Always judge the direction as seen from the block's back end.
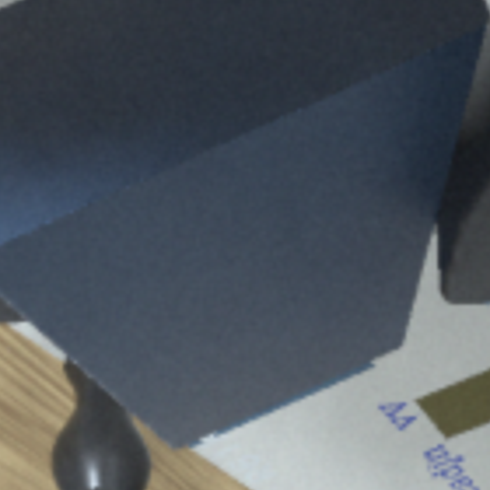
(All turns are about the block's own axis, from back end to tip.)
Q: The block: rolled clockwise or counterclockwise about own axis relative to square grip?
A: counterclockwise
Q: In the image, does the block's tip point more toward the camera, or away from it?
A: away
